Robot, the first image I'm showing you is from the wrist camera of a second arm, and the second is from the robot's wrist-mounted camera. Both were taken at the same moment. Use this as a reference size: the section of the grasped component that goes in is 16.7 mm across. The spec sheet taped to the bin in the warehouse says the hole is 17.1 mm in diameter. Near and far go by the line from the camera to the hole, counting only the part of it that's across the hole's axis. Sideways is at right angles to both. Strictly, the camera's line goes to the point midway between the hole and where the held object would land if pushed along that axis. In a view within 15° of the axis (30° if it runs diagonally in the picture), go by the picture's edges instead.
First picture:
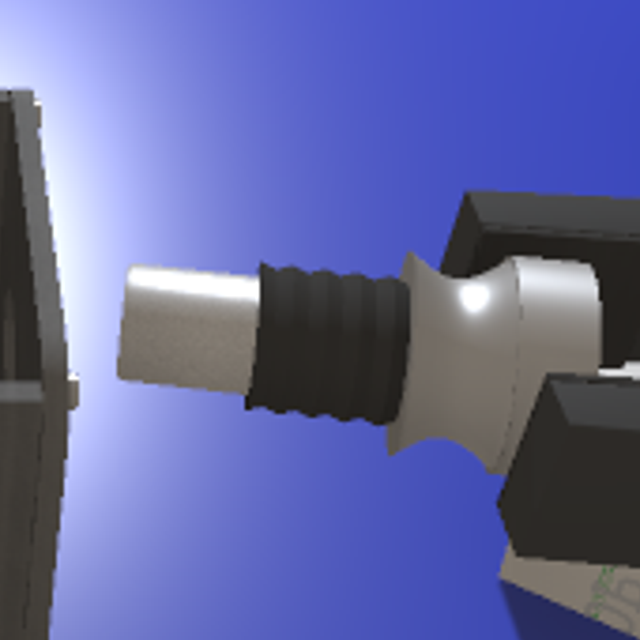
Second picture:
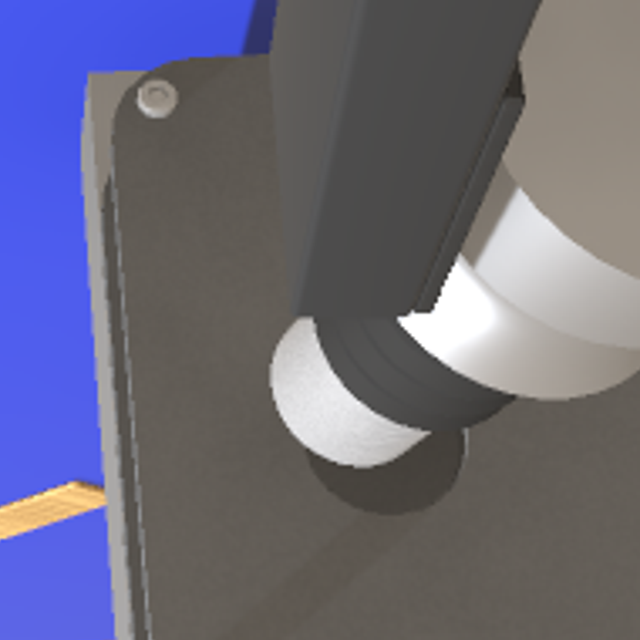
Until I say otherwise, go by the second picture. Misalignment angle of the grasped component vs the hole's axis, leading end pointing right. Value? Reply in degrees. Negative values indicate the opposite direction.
-10

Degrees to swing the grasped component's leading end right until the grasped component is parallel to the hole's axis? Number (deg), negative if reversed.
10
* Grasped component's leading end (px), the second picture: (347, 388)
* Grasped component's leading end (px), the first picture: (122, 321)
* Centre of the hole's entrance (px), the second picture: (385, 435)
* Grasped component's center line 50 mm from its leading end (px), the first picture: (480, 361)
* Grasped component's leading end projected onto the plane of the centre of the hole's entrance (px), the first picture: (27, 321)
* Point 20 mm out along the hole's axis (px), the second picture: (425, 368)
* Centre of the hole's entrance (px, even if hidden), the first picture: (31, 348)

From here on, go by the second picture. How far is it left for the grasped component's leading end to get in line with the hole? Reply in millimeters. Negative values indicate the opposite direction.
-5.6

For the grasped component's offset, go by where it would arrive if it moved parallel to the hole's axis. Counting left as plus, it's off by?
5.6 mm
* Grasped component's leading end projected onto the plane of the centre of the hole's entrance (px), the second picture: (325, 432)
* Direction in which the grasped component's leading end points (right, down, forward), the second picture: [-0.20, 0.35, 0.91]
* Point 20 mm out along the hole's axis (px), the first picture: (174, 348)
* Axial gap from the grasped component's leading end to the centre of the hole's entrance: 13.4 mm
